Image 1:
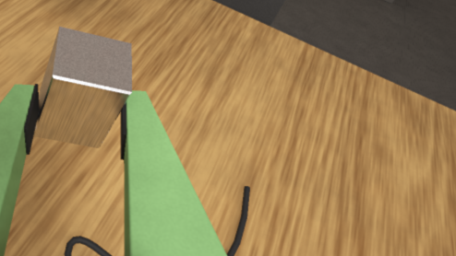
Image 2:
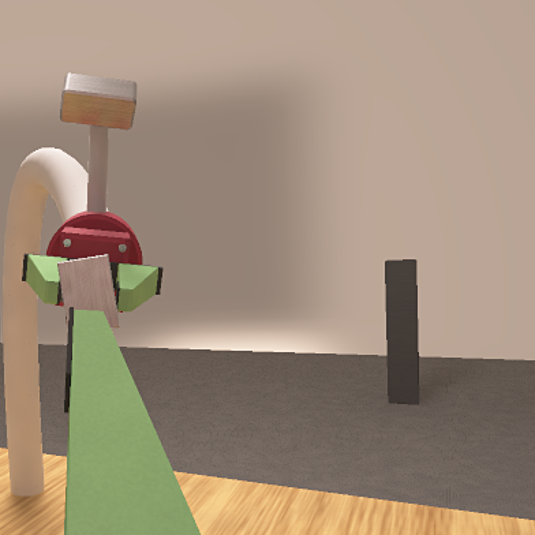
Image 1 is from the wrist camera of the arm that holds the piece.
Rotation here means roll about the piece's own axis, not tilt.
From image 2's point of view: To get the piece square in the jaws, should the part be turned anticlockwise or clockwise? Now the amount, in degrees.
clockwise, 15°
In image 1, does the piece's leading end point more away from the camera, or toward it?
away
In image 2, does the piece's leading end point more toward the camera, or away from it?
toward
